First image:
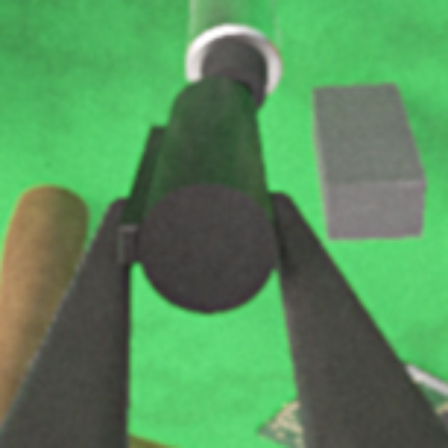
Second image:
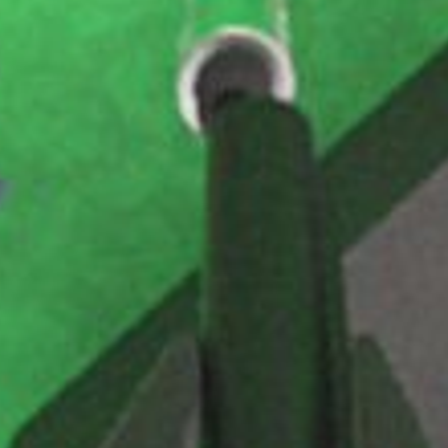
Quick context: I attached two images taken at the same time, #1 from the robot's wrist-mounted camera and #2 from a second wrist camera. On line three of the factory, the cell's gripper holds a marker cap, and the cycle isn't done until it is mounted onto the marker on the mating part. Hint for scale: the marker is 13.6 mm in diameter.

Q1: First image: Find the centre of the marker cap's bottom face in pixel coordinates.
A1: (213, 119)
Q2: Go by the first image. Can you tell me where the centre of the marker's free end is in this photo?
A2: (235, 111)
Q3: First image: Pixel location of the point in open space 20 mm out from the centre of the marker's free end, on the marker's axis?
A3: (236, 185)
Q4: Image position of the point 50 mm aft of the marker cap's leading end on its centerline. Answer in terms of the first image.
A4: (207, 234)
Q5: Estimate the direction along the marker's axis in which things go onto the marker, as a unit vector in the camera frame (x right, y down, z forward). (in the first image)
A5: [0.03, -0.53, 0.85]
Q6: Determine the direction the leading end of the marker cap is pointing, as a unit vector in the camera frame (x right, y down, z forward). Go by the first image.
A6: [0.04, -0.19, 0.98]
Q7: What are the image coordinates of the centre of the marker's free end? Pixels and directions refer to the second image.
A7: (233, 125)
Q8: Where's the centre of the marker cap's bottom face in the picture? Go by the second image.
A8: (259, 136)
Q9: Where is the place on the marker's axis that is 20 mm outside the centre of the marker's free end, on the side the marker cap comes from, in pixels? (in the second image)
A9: (232, 192)
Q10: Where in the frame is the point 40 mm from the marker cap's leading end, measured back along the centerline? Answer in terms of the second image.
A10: (266, 407)
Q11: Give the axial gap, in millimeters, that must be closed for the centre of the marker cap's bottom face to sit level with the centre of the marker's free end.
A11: 2.9 mm
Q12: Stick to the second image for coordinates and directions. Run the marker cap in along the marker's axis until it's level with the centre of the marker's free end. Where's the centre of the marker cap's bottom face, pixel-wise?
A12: (259, 127)
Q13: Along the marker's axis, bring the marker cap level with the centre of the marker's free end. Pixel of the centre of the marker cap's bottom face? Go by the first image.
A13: (213, 109)
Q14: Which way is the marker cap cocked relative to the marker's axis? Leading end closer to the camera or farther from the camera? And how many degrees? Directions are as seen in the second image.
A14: closer, 21°
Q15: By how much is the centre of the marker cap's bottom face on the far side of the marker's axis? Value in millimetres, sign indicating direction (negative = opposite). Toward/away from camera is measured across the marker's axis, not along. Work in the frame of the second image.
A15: +0.5
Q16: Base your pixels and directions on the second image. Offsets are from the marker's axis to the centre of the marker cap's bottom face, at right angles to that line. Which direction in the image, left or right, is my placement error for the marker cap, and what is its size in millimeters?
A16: Right, 3.9 mm
